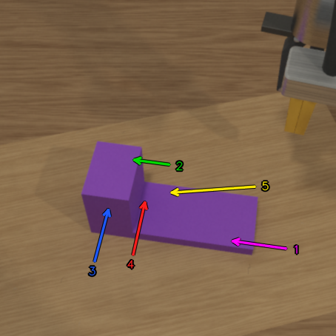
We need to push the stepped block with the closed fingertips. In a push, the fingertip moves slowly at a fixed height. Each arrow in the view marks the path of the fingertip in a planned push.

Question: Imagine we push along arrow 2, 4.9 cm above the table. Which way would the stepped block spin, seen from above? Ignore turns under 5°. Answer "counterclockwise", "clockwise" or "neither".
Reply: counterclockwise
